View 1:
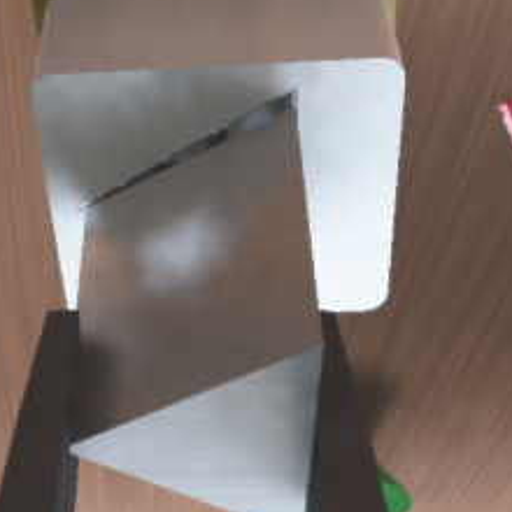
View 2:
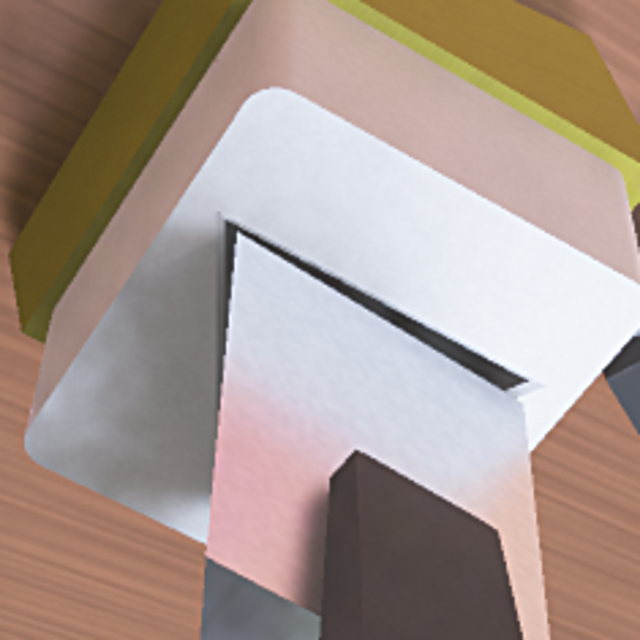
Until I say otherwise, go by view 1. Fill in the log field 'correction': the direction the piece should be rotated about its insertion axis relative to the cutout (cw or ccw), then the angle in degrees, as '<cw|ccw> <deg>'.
ccw 3
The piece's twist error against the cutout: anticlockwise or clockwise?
The twist error is clockwise.
